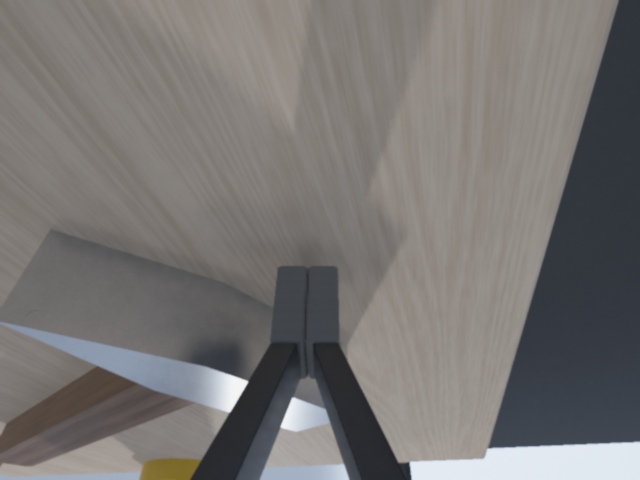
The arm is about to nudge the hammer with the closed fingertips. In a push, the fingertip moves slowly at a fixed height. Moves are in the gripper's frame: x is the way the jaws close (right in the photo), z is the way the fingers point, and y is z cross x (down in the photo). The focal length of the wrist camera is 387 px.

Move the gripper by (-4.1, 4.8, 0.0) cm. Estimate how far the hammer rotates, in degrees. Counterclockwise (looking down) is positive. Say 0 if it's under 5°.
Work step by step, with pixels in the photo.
The push goes from (309, 289) to (212, 354).
In the photo, it goes mostly left.
The center of mass is at (210, 363). Projected to the push's height, it's at (212, 352).
The push's line passes through the center of mass.
Pushing left, through the center of mass, slides it with almost no turn.
Answer: 0
